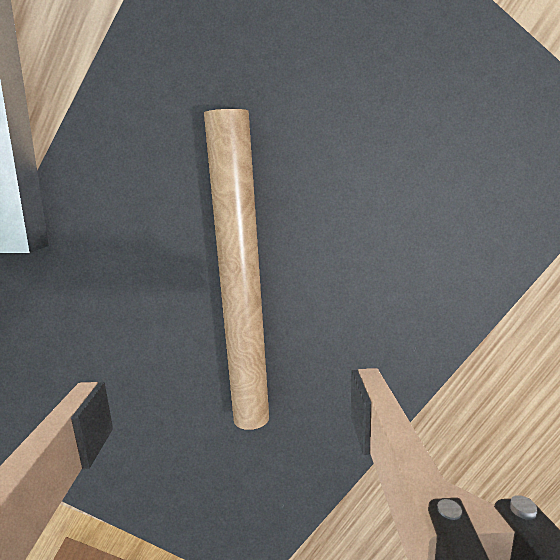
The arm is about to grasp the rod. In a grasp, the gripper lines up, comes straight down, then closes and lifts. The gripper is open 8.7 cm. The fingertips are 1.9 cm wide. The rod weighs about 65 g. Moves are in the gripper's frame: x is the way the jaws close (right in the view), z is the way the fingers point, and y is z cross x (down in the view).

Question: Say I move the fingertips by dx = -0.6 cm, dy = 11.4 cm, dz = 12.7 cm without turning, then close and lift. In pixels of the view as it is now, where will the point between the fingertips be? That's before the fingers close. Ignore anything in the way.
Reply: (249, 436)

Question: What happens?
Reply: The fingers miss it, and close on air.
